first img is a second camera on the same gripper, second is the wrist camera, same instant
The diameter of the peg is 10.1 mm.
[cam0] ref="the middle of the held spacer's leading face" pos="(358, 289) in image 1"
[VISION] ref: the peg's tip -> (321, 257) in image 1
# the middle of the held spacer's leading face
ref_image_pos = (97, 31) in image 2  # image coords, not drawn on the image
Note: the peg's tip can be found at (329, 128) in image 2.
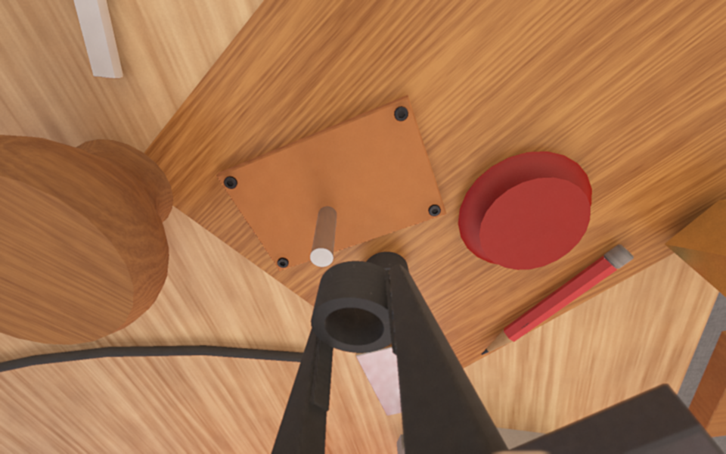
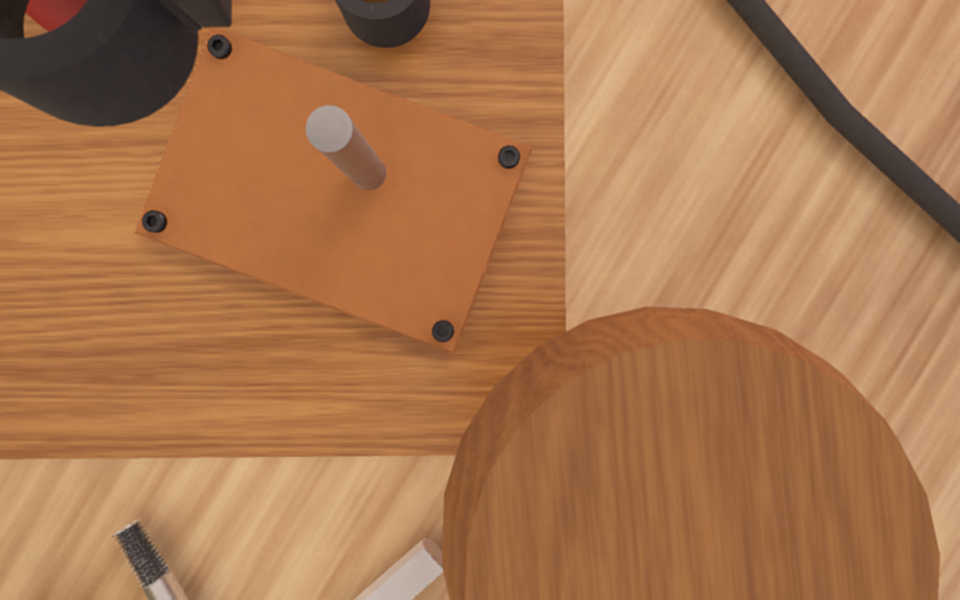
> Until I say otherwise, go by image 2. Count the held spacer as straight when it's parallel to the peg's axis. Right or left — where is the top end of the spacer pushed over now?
It is pushed over to the right.

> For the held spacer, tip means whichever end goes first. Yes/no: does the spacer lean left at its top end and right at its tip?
no

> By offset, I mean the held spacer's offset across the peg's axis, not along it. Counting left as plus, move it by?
-21.3 mm

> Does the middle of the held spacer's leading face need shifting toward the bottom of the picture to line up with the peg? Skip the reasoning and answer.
yes

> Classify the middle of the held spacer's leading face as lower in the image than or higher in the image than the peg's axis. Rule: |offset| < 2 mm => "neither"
neither
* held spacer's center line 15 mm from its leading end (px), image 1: (354, 325)
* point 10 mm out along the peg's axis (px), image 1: (319, 271)
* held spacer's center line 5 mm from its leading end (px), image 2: (72, 11)
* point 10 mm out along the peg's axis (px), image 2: (313, 111)
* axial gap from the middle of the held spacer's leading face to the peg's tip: 36.5 mm
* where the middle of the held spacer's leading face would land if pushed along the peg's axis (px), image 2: (229, 123)
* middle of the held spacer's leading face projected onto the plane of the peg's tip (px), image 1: (358, 231)

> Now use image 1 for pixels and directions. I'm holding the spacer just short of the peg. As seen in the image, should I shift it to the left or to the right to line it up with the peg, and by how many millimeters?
To the left, 15.1 mm

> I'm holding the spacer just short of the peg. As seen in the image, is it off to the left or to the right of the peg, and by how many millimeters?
To the right, 15.1 mm

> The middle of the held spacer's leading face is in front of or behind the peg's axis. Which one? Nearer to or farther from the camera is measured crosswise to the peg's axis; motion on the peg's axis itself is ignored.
in front

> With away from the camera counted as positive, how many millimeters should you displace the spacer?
15.1 mm
